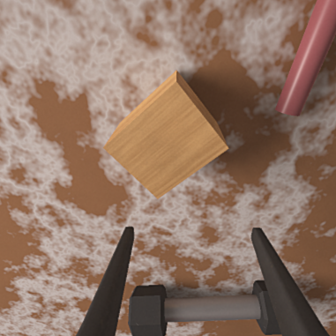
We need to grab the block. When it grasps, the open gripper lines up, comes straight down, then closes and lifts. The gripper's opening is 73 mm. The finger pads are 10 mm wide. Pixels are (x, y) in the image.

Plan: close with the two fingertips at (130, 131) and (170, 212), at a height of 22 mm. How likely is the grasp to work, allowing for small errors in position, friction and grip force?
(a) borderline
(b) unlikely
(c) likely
b
